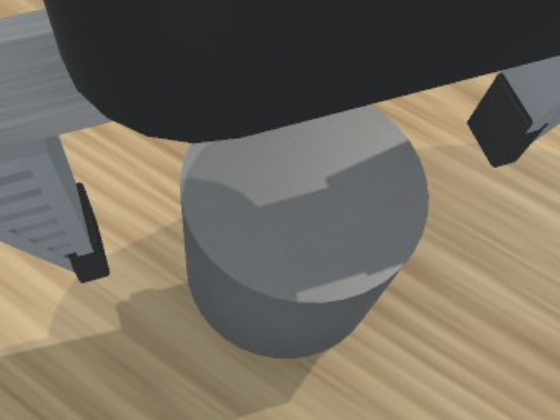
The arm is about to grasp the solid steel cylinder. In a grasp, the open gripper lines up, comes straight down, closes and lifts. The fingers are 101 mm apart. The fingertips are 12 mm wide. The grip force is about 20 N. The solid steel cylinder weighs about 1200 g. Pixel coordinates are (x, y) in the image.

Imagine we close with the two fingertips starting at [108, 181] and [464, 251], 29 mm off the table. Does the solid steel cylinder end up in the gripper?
Yes
